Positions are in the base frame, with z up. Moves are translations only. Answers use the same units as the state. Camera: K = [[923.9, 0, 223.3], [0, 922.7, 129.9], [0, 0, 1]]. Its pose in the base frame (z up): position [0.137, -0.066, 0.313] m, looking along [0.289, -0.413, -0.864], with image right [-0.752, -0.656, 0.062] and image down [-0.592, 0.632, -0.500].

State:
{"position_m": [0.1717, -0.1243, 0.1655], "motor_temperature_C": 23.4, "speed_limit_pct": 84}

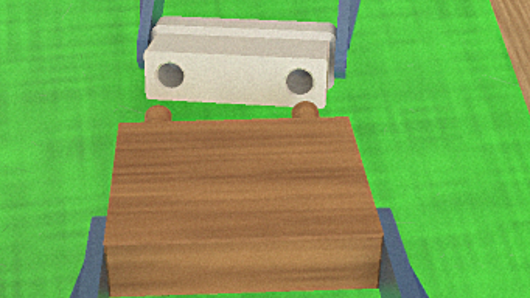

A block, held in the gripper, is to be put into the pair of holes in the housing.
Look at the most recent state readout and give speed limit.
84%

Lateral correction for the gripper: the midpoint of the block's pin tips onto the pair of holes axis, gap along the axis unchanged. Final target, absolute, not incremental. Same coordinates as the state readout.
[0.1731, -0.1219, 0.1633]
